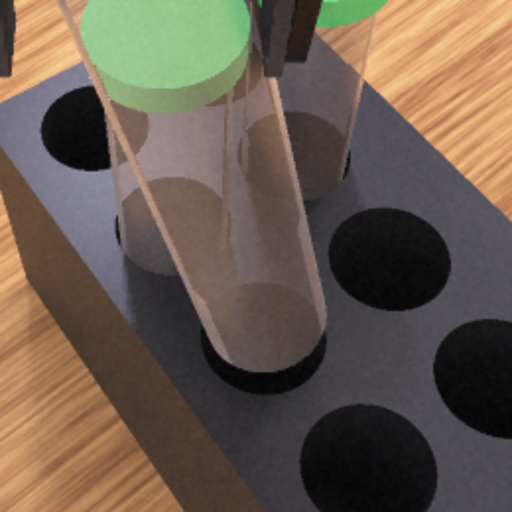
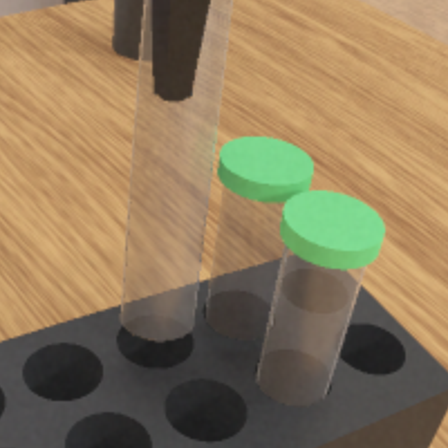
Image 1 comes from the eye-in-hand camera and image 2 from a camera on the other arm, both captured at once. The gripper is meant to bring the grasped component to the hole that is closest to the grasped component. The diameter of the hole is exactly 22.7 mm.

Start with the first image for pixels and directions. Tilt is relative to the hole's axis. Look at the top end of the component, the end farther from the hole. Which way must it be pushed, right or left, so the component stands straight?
Right

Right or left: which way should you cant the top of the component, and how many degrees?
Right, 12 degrees
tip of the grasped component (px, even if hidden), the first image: (266, 319)
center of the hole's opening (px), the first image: (263, 336)
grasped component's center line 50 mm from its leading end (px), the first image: (210, 152)
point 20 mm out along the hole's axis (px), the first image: (269, 282)
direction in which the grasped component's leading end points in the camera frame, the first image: [0.25, 0.51, 0.82]
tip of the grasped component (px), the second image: (156, 323)
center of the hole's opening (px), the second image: (155, 341)
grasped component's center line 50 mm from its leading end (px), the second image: (172, 156)
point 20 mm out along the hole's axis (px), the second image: (159, 288)
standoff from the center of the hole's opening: 7.0 mm
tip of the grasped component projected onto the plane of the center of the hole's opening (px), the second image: (155, 341)
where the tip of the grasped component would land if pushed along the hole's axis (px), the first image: (264, 337)

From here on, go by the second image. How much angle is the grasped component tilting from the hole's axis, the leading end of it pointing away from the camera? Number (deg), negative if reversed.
-12

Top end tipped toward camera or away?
away
